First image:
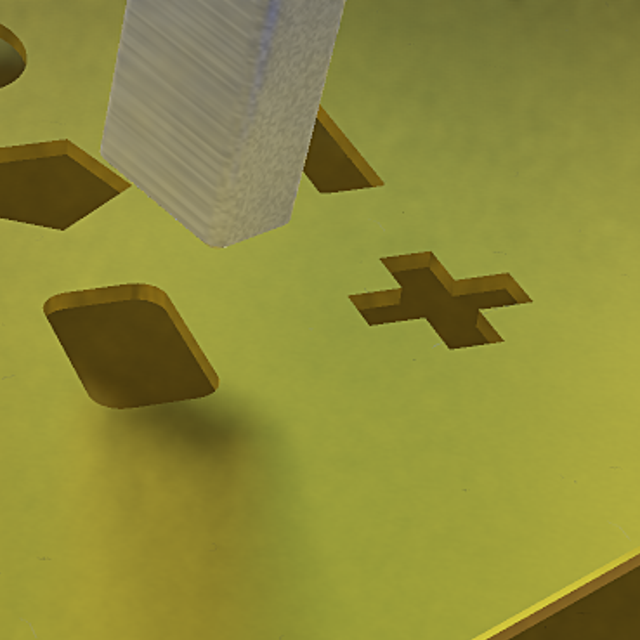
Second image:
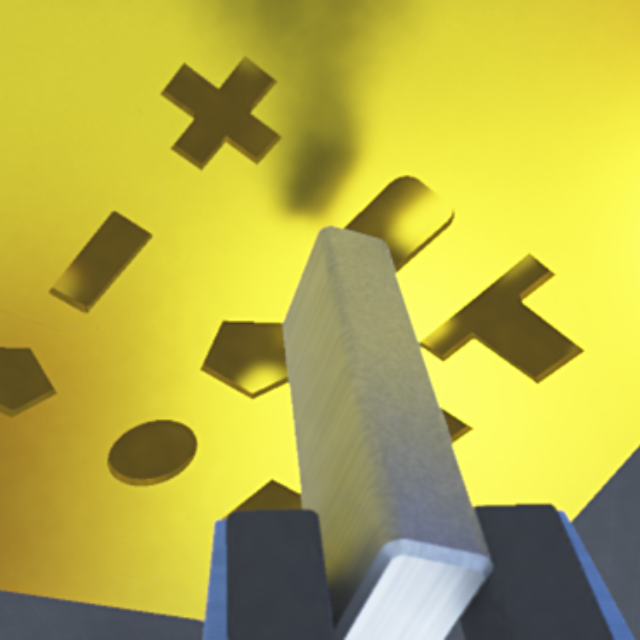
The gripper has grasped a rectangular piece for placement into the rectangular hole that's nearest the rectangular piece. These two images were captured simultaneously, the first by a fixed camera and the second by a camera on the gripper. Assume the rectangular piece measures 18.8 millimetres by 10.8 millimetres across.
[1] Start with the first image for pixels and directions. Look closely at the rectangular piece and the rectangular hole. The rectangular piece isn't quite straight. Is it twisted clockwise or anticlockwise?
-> anticlockwise
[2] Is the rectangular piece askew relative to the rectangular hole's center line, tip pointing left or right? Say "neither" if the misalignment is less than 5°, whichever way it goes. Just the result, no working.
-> left
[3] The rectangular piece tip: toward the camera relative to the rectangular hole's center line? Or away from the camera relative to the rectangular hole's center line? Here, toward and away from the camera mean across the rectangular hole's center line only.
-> away
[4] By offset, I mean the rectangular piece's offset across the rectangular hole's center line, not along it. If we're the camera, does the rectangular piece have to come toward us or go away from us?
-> toward us
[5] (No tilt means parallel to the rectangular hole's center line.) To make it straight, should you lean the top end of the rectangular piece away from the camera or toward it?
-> away
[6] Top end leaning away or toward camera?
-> toward
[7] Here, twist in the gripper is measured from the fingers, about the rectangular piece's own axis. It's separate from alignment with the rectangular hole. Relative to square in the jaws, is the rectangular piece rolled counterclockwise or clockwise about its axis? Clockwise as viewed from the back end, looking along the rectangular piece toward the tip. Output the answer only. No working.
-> clockwise
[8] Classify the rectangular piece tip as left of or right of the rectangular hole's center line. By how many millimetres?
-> 5 mm right
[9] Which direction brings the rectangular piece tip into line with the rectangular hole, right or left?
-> left
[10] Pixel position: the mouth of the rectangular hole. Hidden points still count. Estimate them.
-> x=129, y=343
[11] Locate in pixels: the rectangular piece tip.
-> x=192, y=191
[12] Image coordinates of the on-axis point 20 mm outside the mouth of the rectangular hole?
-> x=139, y=165
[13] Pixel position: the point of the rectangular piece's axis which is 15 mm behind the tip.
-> x=220, y=61
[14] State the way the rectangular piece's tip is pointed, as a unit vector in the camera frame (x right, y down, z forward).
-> [-0.08, 0.74, 0.67]
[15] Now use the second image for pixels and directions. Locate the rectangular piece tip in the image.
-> x=333, y=285
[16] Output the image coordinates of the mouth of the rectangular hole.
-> x=385, y=237
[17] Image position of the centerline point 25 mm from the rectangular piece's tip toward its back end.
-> x=353, y=383
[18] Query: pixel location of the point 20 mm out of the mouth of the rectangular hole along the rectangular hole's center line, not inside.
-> x=401, y=317
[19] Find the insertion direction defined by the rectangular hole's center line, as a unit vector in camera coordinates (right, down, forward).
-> [-0.01, -0.71, 0.70]
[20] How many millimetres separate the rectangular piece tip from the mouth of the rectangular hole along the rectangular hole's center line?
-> 13 mm
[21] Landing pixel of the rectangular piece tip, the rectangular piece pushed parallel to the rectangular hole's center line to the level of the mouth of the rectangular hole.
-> x=326, y=235
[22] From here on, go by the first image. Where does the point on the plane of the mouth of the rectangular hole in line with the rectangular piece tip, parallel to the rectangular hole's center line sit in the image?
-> x=184, y=303
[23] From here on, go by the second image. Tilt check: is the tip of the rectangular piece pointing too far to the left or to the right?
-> left
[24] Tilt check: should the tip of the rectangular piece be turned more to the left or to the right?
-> right
